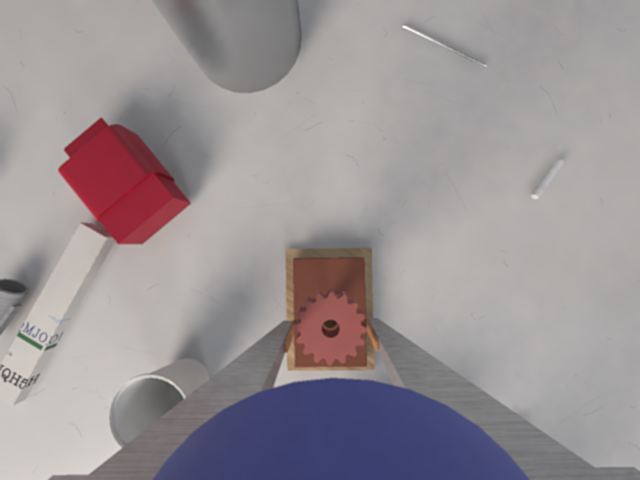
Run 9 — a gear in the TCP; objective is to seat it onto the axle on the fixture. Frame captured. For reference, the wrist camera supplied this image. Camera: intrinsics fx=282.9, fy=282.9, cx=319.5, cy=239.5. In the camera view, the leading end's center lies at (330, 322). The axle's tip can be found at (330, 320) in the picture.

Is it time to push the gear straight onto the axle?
Yes. It's lined up and straight, so push it straight on.
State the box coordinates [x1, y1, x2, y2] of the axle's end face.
[322, 313, 337, 328]
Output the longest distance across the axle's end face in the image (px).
15 px
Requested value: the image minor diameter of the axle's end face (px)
15 px
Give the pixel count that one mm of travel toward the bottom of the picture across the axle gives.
1.8
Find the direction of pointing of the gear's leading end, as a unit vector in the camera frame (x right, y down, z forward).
[0.02, 0.02, 1.00]
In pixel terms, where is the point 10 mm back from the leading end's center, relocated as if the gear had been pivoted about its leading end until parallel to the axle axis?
(330, 327)
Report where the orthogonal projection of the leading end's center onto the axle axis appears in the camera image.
(330, 322)
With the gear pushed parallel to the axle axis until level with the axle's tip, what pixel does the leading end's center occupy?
(330, 320)
